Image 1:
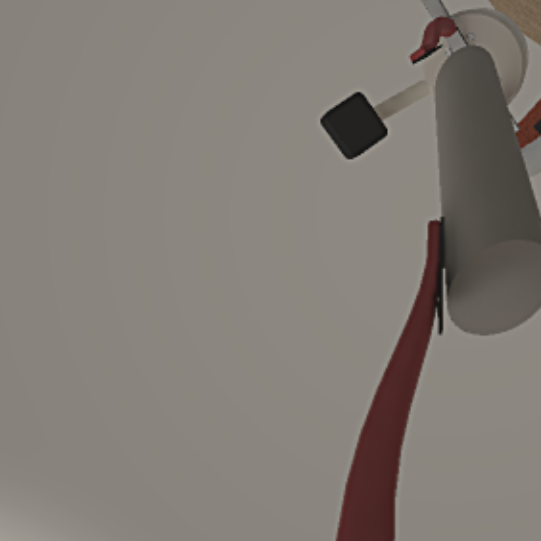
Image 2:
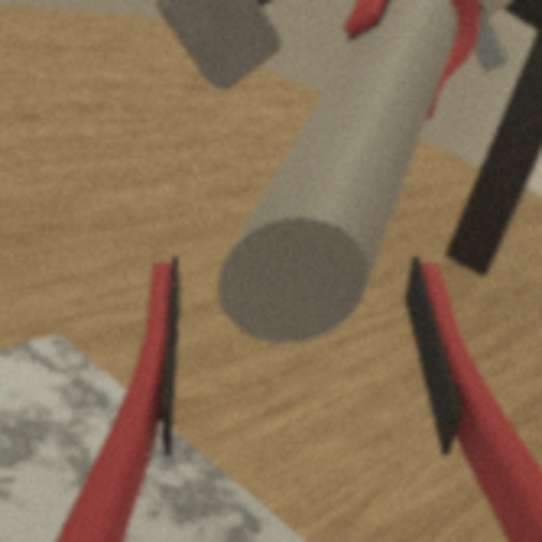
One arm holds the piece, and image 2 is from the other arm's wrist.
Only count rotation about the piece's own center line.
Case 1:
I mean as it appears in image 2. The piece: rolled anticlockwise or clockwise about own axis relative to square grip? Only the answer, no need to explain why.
Anticlockwise

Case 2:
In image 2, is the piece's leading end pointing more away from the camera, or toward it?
Toward

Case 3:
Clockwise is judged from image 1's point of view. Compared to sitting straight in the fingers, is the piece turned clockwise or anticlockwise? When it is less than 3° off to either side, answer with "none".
Clockwise

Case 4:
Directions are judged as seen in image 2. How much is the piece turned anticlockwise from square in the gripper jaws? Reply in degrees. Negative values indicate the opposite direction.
19.6

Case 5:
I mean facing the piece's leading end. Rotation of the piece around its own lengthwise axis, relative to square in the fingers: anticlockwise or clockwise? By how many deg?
Anticlockwise, 19.6°
